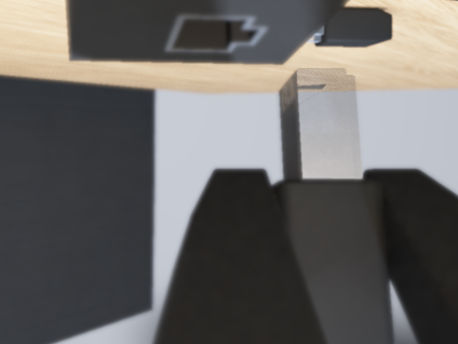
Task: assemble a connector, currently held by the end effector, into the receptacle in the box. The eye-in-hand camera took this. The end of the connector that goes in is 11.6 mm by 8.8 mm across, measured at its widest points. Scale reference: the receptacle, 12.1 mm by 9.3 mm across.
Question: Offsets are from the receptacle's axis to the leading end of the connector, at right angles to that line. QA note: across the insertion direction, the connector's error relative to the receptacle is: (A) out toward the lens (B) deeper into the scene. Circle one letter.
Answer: B
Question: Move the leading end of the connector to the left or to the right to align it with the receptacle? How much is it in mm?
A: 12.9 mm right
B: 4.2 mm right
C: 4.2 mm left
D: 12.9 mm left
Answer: D
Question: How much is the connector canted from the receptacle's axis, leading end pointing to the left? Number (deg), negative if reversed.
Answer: 0
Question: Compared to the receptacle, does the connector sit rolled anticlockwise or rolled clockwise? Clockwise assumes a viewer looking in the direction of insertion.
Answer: anticlockwise
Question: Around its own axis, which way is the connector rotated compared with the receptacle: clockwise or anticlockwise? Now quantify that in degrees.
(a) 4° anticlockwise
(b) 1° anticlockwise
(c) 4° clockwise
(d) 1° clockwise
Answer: a
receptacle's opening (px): (206, 35)
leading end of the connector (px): (310, 79)
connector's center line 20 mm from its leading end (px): (319, 222)
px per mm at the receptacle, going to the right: 8.5
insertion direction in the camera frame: [0.00, -0.98, 0.22]
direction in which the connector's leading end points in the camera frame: [0.00, -0.97, 0.24]
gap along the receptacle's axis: 1.2 mm
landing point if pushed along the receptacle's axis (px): (310, 71)
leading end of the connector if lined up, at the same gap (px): (207, 44)
